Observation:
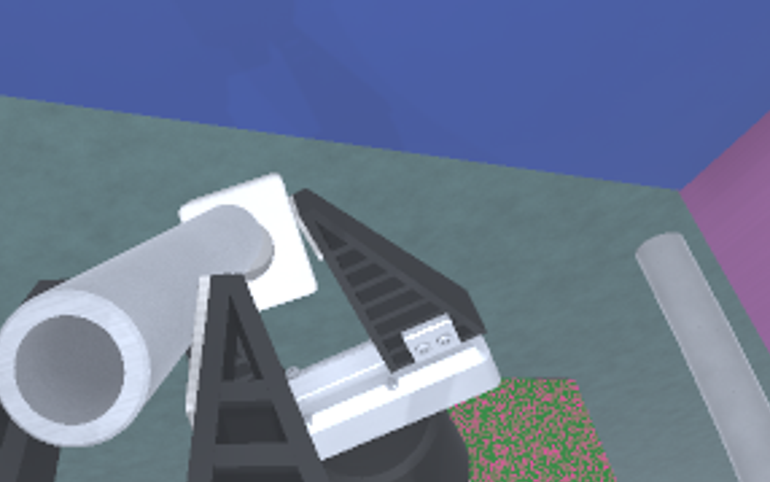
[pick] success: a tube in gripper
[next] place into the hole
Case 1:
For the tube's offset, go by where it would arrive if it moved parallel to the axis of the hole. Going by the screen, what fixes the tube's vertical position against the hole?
Bring it lower

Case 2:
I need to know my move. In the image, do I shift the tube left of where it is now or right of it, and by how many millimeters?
Right of it, 2.9 mm

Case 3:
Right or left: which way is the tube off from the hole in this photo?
It's off to the left.

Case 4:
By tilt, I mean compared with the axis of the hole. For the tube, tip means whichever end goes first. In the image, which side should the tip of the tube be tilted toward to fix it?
Left
